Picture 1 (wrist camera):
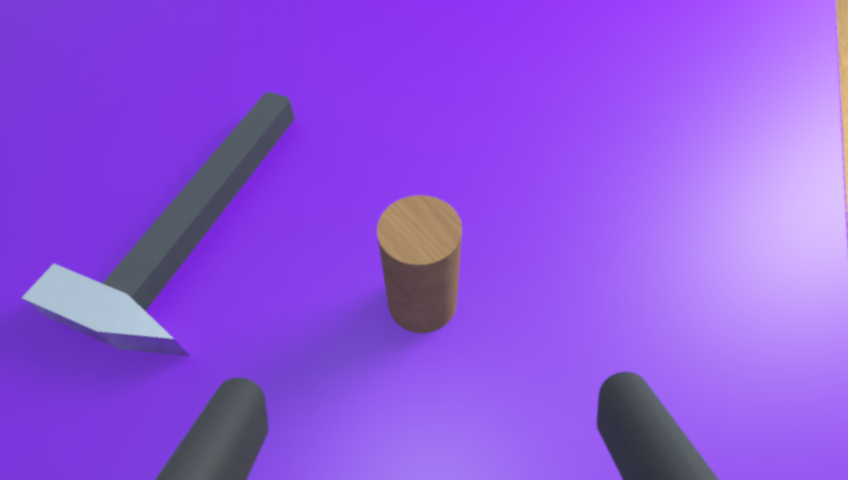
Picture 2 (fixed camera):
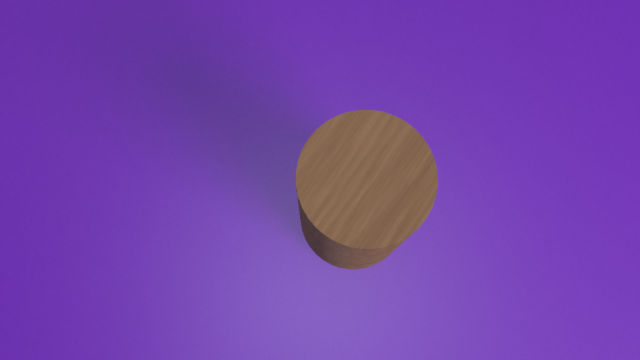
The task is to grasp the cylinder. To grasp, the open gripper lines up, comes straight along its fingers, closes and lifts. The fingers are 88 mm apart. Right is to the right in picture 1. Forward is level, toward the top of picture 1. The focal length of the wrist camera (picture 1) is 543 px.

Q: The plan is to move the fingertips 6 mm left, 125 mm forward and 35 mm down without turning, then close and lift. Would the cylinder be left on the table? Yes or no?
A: Yes

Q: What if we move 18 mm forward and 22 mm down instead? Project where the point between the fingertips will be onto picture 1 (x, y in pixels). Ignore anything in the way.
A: (431, 371)

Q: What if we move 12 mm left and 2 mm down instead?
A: (389, 410)

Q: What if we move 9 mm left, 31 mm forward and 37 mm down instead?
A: (405, 353)
